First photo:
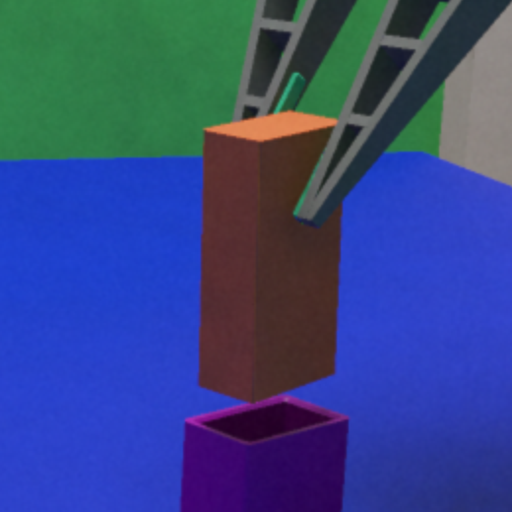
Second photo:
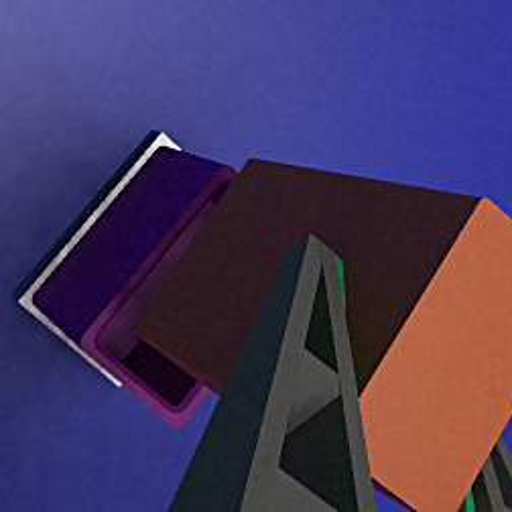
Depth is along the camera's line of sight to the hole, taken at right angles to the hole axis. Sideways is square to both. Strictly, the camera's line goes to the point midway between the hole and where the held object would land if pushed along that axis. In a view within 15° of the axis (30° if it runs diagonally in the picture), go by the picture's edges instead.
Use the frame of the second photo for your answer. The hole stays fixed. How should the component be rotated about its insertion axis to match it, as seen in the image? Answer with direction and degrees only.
clockwise 4 degrees
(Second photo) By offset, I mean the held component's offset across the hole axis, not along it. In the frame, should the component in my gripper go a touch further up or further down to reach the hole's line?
down
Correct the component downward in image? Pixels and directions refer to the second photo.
Yes
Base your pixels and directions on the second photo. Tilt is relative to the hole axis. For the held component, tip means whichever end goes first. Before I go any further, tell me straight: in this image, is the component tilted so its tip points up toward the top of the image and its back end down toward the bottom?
No
